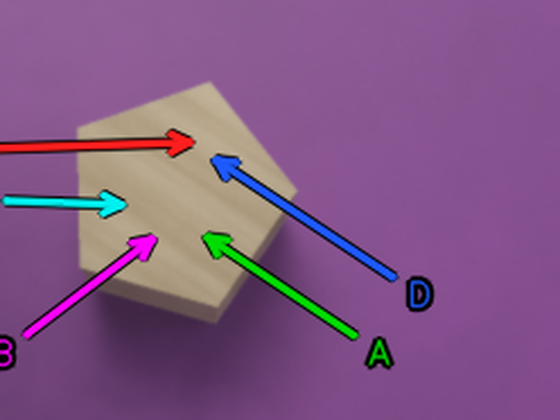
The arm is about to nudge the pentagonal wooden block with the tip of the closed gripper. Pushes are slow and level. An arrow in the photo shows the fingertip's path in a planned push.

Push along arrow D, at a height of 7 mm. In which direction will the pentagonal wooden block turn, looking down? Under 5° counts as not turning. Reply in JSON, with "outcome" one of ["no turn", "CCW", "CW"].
{"outcome": "CCW"}
